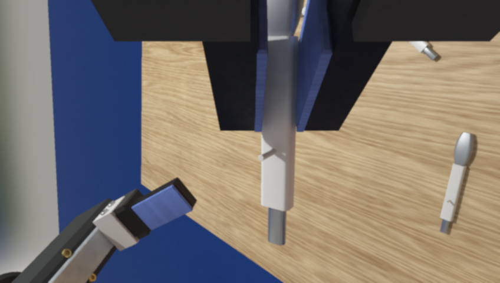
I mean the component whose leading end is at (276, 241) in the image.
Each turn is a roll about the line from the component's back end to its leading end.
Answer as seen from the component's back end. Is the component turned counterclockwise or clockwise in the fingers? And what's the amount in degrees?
Clockwise, 31°
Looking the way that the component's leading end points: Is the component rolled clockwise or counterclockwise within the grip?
Clockwise
